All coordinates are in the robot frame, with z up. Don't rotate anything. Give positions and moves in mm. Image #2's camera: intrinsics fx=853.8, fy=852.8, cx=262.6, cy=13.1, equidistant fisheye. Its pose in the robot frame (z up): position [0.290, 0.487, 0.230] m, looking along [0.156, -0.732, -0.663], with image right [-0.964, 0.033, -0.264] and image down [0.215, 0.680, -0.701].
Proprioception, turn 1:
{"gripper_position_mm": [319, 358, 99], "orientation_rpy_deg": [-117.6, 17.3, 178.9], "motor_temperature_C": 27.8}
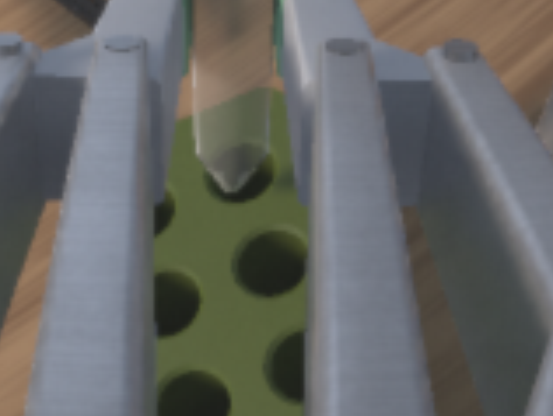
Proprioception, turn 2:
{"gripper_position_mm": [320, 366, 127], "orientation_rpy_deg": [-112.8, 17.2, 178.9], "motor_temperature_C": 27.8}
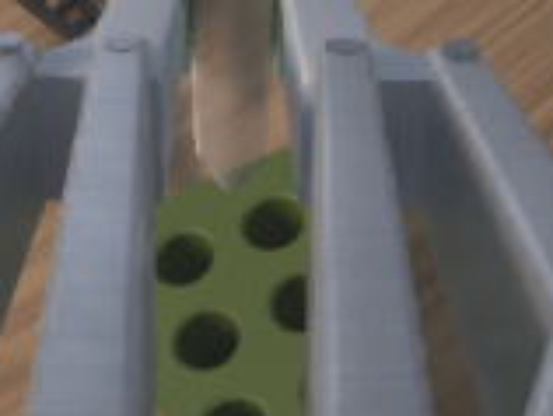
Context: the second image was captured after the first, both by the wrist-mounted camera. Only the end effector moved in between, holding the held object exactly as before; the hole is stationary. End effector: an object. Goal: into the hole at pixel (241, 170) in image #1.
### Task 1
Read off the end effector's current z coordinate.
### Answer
127 mm

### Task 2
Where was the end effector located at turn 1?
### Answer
[319, 358, 99]

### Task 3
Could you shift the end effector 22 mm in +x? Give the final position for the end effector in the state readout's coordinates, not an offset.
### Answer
[342, 366, 127]
